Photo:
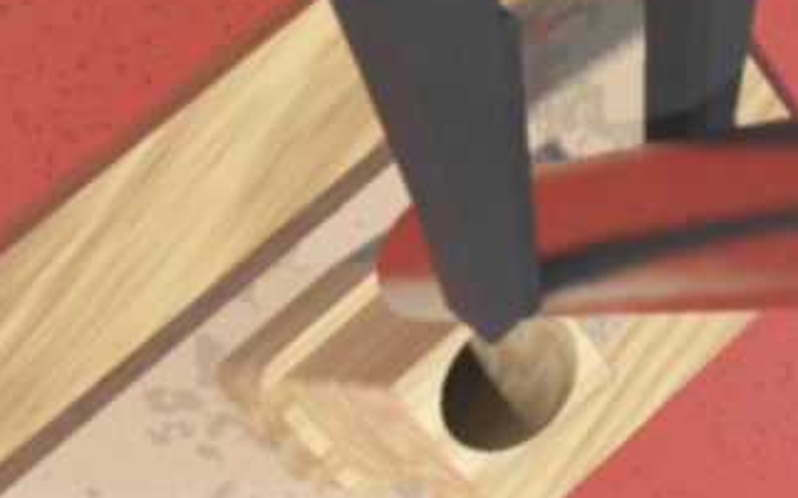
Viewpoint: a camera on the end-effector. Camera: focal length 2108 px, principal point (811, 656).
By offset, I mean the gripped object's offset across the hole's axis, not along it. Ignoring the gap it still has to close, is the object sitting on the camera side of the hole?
Yes

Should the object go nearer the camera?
No

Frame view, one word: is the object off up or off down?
up

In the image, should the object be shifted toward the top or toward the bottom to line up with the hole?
Toward the bottom

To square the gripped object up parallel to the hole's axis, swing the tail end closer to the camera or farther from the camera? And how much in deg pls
0 degrees

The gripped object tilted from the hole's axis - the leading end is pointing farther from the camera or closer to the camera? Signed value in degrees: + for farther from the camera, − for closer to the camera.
0

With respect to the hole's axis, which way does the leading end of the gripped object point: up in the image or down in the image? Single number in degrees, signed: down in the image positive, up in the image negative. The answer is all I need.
0

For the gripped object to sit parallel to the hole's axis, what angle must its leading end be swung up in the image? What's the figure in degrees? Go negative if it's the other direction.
0

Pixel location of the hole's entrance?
(510, 381)

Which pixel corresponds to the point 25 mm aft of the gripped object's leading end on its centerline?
(566, 236)

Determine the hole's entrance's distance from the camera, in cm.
20.3 cm

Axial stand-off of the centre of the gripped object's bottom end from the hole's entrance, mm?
21 mm

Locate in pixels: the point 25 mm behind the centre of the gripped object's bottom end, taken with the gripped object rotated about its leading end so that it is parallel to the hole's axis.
(566, 236)

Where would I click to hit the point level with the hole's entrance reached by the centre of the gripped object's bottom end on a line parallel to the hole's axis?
(370, 258)
